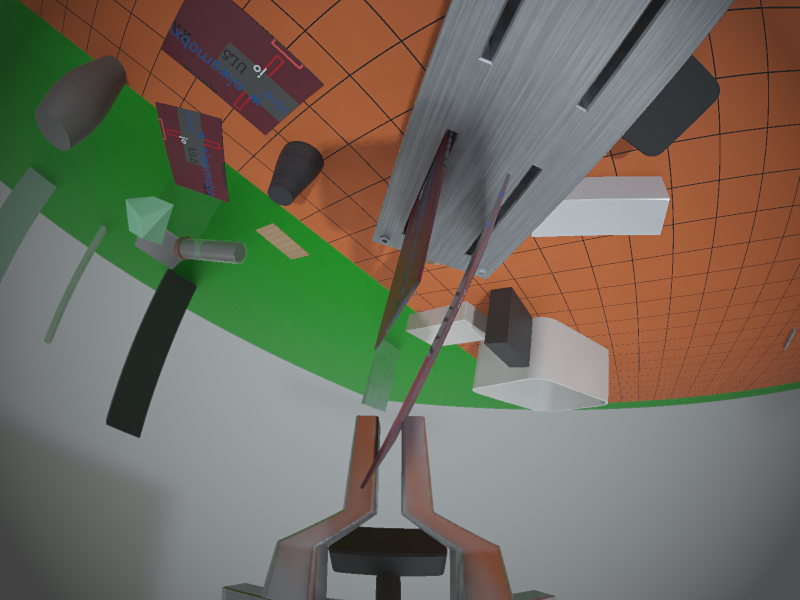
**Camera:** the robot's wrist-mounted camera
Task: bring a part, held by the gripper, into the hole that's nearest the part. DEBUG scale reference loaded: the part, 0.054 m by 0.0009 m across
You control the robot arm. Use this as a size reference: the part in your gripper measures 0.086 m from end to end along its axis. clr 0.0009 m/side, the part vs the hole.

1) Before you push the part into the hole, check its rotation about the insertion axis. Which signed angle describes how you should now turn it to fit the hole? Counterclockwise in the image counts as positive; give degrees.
-15°

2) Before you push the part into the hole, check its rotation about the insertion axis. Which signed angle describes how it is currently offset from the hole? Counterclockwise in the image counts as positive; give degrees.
+15°

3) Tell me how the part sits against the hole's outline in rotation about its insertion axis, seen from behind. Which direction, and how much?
Counterclockwise, 15 degrees

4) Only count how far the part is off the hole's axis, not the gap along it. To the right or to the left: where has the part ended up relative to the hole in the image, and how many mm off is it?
To the left, 0.8 mm

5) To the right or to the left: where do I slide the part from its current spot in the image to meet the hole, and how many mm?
To the right, 0.8 mm

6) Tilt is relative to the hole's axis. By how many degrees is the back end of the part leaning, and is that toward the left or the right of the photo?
16°, toward the left.

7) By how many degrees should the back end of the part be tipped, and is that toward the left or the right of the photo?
16°, toward the right.

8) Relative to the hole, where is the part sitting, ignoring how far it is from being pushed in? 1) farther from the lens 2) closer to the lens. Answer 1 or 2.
2

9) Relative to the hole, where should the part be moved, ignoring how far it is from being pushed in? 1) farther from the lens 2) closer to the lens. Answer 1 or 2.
1

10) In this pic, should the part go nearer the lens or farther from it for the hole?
Farther

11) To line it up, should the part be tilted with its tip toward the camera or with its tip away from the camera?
Tilt it 14° with its tip away from the camera.
